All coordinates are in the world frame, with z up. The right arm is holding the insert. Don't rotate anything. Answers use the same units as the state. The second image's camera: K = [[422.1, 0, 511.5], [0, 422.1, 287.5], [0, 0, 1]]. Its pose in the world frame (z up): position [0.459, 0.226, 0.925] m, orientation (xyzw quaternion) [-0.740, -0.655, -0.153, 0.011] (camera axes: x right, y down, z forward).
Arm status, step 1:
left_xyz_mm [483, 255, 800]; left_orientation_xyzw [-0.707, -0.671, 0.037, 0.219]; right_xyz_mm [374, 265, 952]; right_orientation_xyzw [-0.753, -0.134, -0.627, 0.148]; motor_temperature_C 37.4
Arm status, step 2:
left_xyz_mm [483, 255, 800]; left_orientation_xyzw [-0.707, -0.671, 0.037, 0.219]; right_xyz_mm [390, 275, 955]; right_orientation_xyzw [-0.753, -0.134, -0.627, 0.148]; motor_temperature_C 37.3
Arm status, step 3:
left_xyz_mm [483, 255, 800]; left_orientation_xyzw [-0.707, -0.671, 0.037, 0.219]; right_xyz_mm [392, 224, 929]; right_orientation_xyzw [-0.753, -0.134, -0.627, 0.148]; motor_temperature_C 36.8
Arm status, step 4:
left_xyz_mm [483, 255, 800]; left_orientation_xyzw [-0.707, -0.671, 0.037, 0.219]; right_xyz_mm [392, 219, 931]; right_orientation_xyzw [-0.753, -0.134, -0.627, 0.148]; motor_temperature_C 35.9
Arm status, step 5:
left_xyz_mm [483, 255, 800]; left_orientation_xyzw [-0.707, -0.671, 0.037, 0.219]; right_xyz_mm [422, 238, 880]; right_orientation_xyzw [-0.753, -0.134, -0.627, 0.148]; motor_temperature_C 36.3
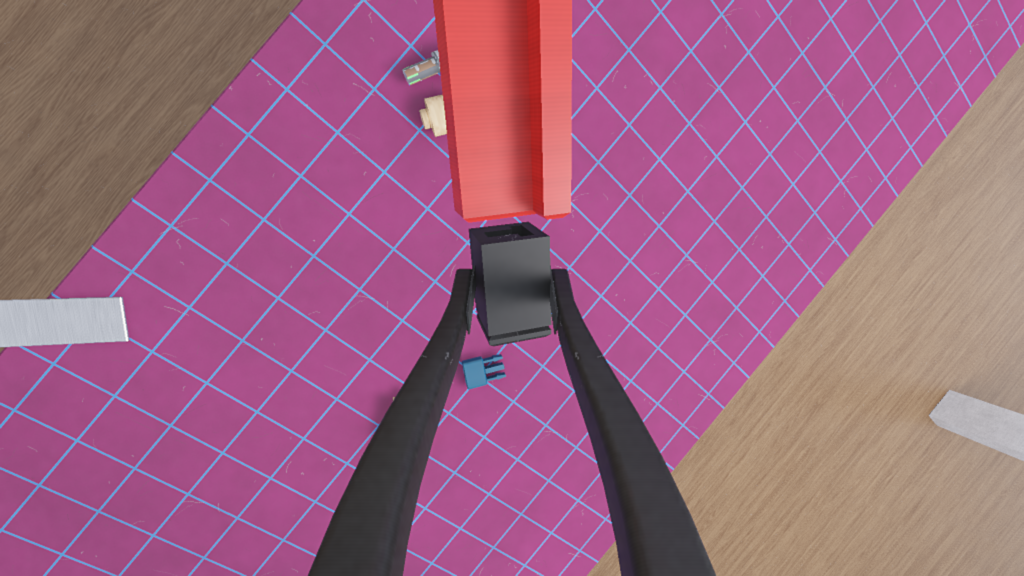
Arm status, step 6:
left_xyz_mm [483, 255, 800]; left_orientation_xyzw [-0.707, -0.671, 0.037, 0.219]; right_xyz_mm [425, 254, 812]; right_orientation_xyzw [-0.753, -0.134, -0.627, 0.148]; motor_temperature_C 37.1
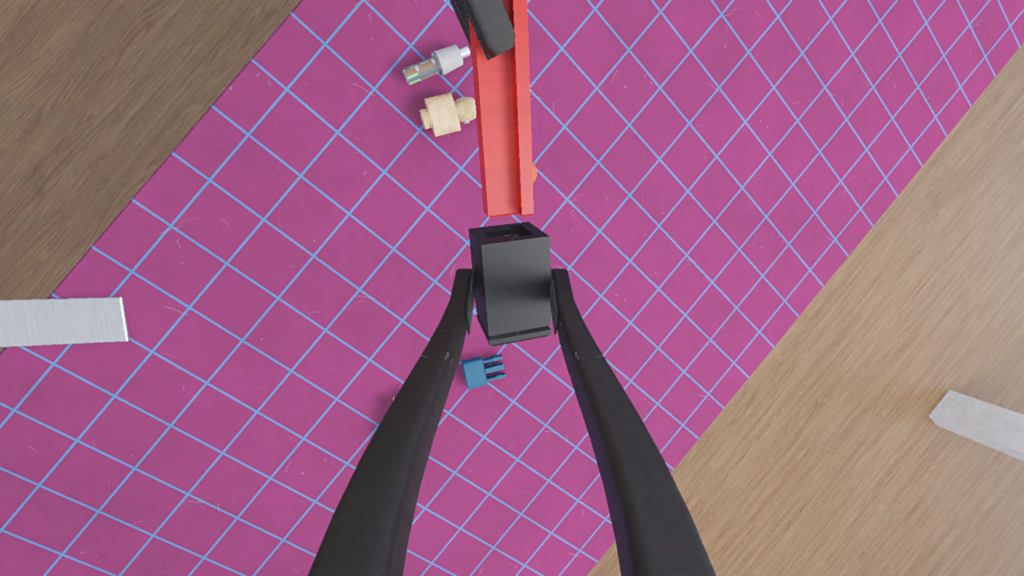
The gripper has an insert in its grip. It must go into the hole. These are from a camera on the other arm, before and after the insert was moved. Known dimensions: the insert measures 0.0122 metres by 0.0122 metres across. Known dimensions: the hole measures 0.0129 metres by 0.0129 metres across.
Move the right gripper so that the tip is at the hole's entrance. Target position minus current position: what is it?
[5, 0, -1]
